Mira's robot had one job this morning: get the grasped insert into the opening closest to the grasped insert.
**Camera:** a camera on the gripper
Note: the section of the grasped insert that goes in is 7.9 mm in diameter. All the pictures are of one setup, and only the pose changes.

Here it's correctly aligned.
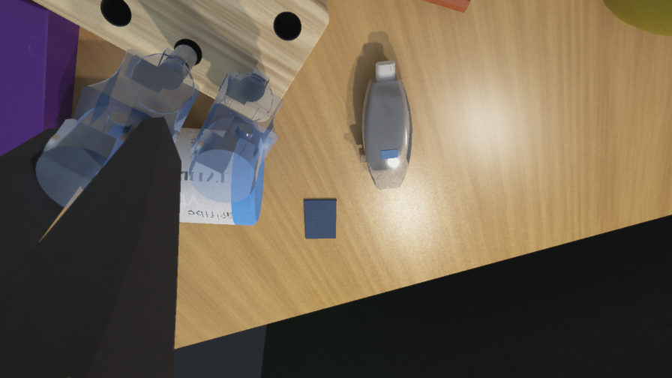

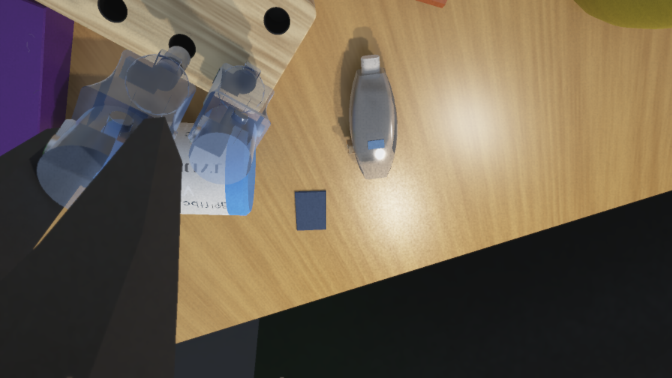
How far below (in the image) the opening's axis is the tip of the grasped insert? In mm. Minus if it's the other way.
-0.1

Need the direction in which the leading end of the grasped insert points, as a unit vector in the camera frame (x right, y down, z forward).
[-0.07, -0.59, 0.80]

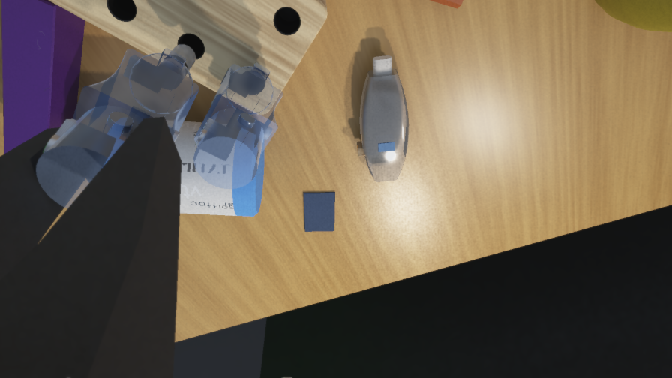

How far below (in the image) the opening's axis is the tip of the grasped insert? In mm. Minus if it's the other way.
0.0

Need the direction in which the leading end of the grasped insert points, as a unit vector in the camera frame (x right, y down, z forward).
[-0.04, -0.60, 0.80]
